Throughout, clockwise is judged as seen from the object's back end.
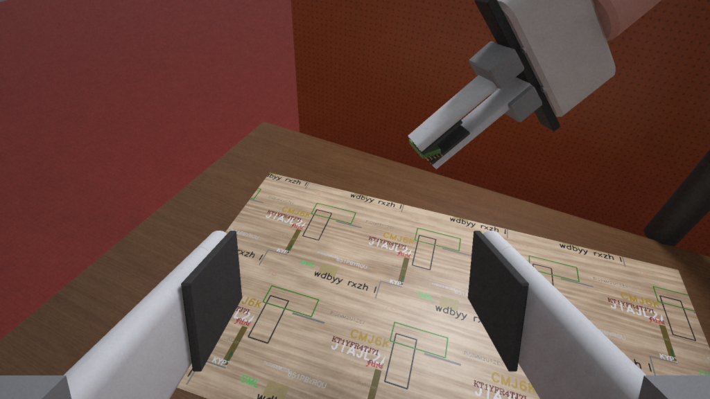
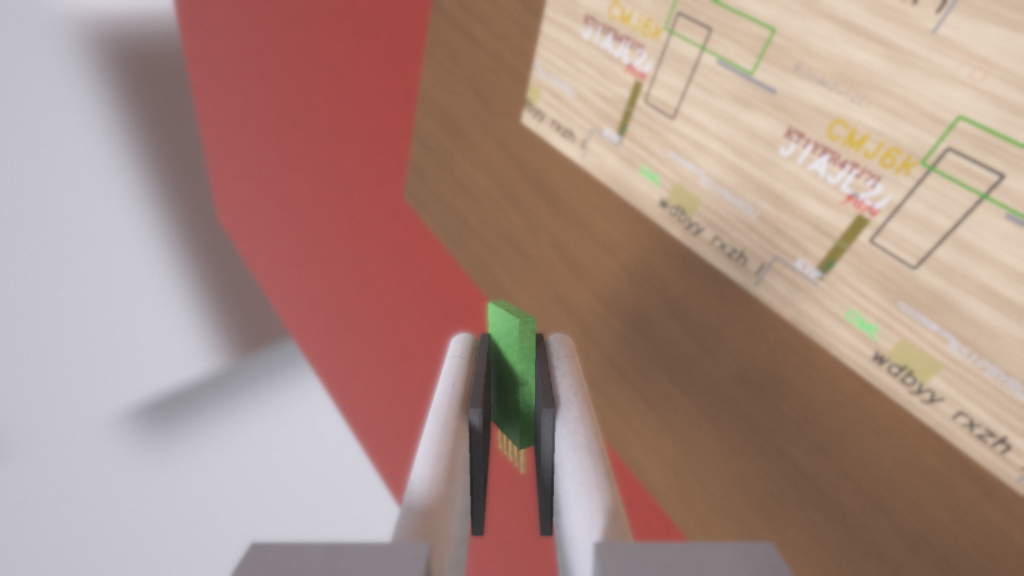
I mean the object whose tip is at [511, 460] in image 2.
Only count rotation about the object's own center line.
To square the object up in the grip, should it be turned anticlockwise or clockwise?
Clockwise
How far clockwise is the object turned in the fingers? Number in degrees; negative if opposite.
-27
